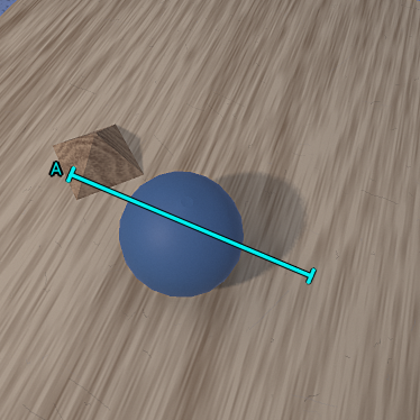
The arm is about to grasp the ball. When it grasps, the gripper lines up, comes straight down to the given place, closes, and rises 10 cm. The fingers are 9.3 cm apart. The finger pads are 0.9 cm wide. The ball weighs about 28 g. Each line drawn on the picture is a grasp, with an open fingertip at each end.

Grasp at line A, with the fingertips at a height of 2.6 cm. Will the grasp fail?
No
